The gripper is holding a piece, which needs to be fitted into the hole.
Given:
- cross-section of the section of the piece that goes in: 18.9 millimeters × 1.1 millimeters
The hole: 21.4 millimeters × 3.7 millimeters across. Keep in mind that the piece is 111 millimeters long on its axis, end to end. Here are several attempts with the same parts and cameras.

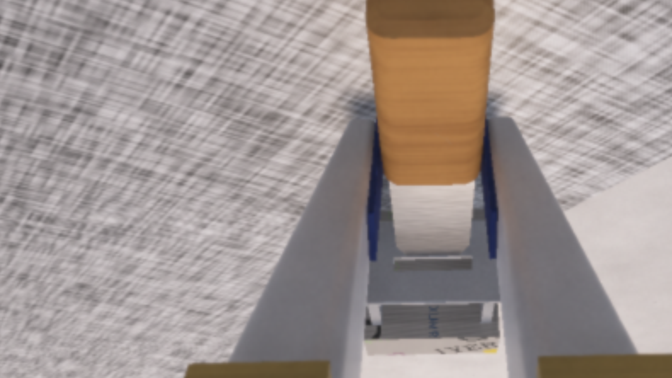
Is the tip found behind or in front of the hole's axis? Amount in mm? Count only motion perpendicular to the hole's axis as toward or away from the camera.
0.0 mm

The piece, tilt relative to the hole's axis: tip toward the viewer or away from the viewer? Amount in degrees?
0°
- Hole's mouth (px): (433, 263)
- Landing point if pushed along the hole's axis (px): (433, 263)

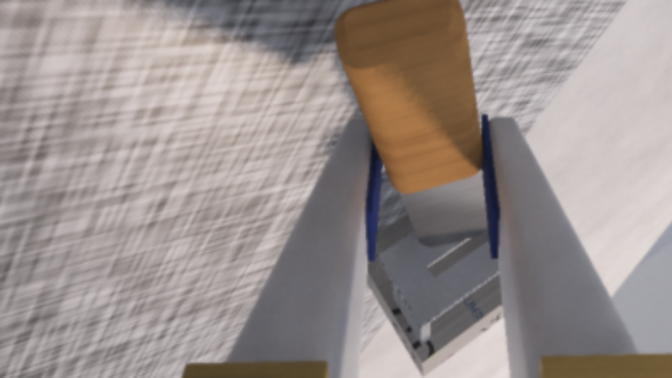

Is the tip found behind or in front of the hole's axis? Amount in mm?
1.0 mm behind

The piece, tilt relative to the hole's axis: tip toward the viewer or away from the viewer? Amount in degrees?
4° away
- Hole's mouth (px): (463, 249)
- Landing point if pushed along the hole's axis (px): (456, 245)
